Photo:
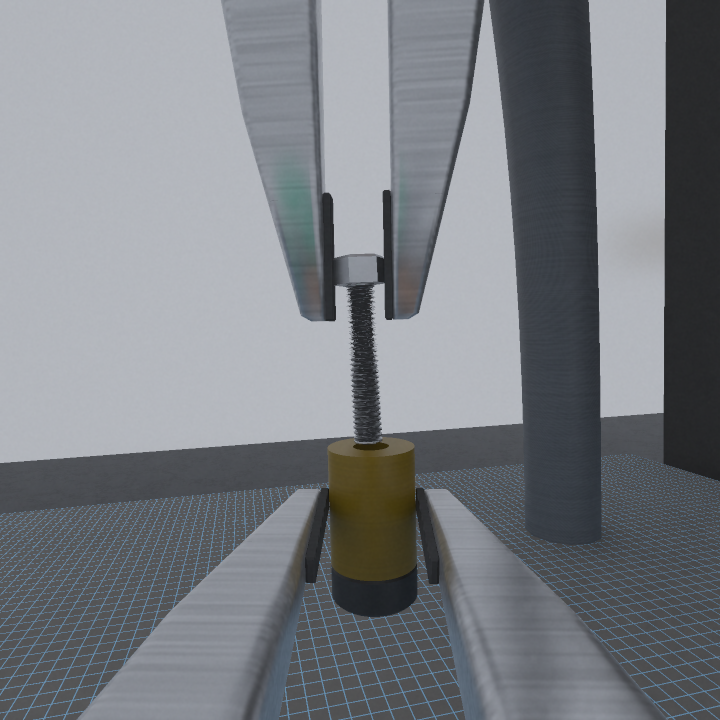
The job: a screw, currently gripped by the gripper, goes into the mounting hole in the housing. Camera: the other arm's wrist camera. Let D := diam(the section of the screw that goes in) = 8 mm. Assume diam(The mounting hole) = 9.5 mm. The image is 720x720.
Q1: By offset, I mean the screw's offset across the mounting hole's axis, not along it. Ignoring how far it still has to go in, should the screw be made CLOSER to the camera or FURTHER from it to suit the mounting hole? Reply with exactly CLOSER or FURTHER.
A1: CLOSER

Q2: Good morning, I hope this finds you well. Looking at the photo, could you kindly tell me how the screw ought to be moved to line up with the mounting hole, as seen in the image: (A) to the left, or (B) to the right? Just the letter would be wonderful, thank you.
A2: B
